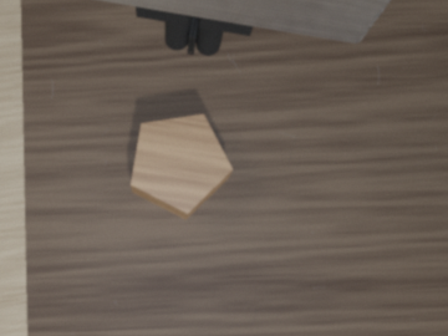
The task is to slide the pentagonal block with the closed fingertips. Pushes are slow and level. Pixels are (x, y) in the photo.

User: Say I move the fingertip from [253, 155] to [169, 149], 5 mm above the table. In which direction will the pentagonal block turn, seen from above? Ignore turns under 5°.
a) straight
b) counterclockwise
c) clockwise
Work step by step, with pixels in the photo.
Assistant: In the photo, it goes mostly left.
The center of mass is at [178, 165].
The push's line passes above the center of mass.
Pushing left, above the center of mass, turns it counterclockwise.
Answer: b
